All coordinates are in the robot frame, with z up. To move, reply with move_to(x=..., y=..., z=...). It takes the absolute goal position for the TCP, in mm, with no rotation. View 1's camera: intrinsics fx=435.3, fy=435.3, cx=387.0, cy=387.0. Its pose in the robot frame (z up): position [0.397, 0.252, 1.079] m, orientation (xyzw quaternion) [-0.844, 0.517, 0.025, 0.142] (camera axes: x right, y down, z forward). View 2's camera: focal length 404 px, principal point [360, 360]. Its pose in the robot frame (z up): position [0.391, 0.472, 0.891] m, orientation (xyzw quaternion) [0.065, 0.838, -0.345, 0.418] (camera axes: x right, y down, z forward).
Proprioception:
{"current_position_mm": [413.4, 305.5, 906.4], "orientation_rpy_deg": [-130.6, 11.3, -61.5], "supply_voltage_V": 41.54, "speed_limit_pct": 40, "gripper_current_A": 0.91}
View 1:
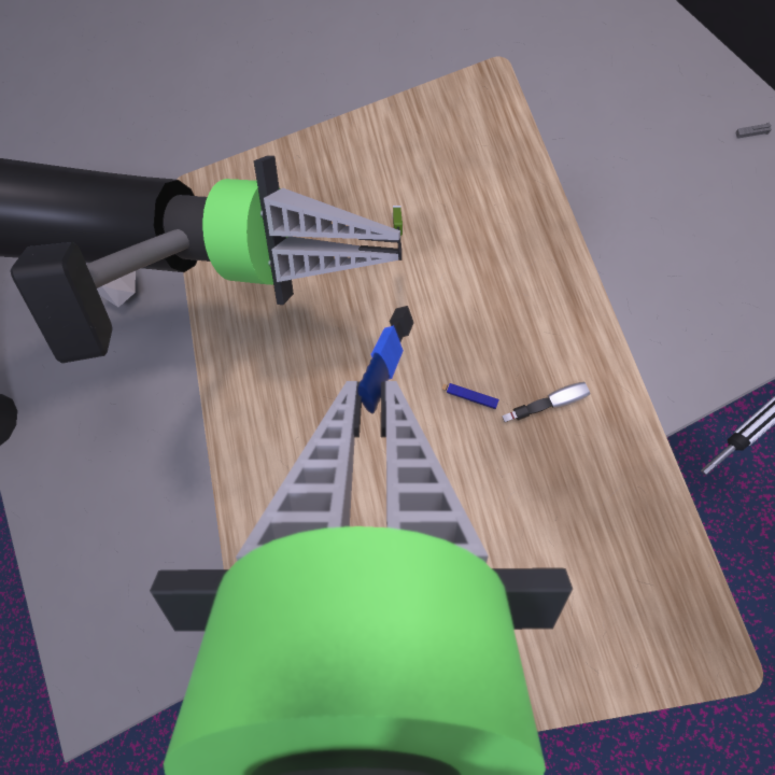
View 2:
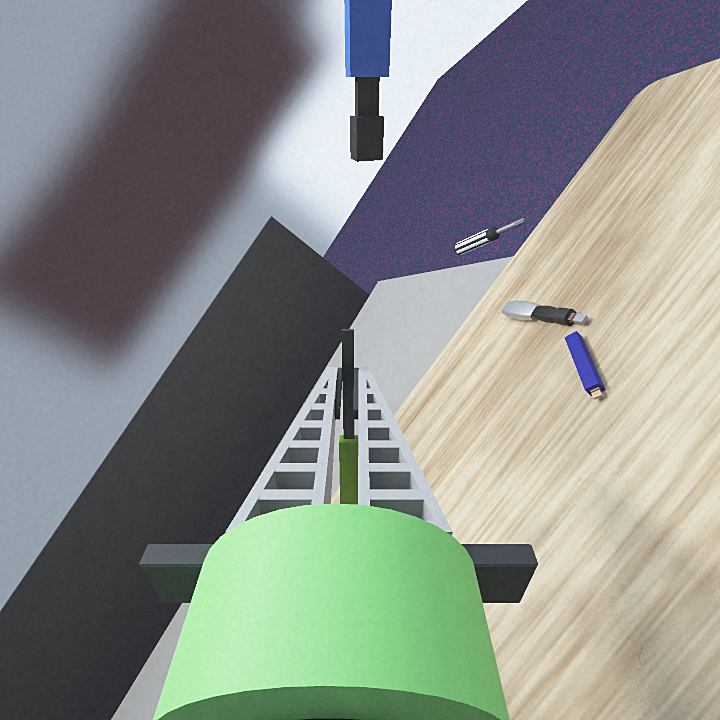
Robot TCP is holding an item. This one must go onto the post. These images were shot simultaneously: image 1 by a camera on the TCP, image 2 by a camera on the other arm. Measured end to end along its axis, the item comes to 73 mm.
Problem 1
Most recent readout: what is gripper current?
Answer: 0.91 A

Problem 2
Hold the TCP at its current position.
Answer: move_to(x=413.4, y=305.5, z=906.4)
